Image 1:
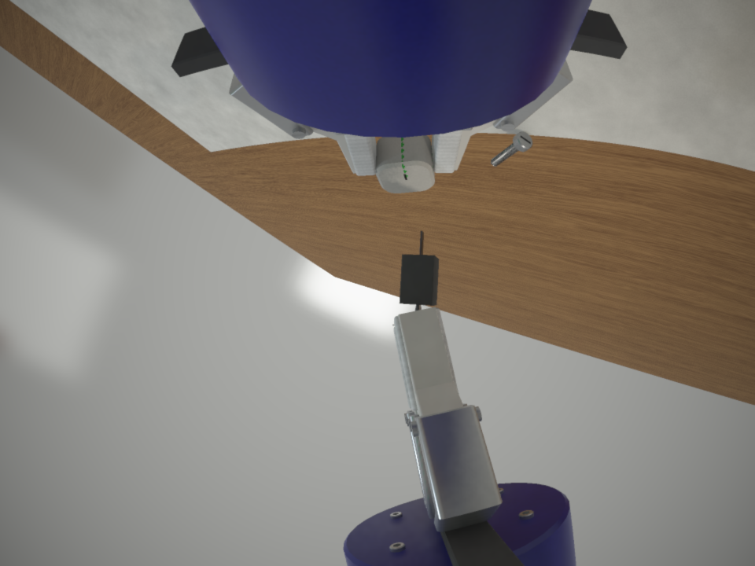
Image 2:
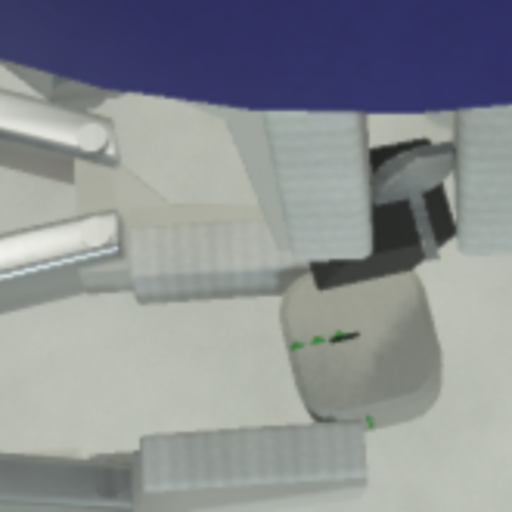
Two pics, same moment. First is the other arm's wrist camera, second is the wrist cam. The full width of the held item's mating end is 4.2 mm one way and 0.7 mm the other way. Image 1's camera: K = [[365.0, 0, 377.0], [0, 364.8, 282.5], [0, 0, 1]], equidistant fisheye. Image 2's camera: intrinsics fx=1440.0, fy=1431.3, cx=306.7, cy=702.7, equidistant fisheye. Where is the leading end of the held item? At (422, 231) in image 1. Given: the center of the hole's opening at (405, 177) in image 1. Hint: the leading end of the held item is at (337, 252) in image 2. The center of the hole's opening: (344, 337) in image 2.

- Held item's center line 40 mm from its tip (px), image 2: (422, 162)
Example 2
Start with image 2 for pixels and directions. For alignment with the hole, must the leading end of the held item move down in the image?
Yes
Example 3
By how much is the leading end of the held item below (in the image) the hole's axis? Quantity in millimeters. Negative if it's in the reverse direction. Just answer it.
-6.1
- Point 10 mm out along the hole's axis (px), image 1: (405, 198)
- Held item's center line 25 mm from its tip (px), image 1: (418, 299)
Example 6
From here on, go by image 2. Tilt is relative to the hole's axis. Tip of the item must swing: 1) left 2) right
2
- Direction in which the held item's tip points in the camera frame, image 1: [0.06, -1.00, 0.04]
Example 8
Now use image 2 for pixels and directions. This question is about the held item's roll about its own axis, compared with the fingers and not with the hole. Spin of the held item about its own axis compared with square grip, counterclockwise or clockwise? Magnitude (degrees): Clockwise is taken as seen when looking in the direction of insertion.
Counterclockwise, 14°
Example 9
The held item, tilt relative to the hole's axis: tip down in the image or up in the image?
Up
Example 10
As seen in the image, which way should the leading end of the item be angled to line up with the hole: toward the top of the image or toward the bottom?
bottom
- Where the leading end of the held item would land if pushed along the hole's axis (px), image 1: (420, 178)
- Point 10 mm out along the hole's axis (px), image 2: (340, 322)
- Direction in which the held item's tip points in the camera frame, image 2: [-0.19, -0.08, 0.98]
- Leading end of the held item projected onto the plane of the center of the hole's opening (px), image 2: (348, 296)
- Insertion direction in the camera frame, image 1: [0.03, -0.95, 0.31]
